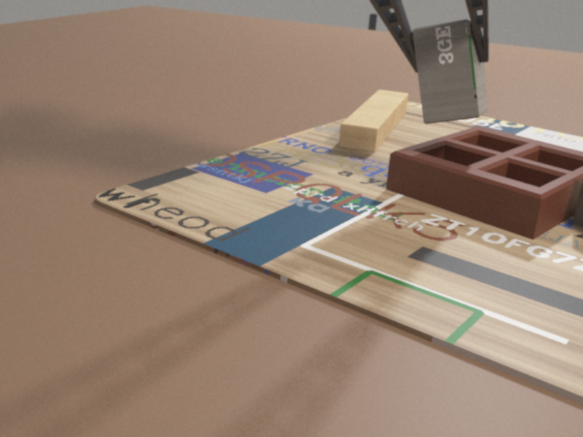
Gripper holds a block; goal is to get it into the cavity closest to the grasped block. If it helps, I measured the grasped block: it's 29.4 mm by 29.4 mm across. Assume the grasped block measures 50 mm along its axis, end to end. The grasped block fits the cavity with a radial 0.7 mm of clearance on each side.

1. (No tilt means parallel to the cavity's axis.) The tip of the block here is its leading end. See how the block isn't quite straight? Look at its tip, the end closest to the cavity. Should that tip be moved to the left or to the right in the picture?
Left
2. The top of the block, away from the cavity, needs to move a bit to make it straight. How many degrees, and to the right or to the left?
15.0° to the right
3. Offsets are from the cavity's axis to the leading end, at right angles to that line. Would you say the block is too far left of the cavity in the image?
Yes
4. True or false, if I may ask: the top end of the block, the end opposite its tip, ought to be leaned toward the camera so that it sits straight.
True
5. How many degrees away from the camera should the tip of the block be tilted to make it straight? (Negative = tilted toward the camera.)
7.4°
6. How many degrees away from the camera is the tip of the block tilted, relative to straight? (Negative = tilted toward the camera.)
-7.4°
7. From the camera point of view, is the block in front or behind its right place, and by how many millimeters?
In front, 4.2 mm
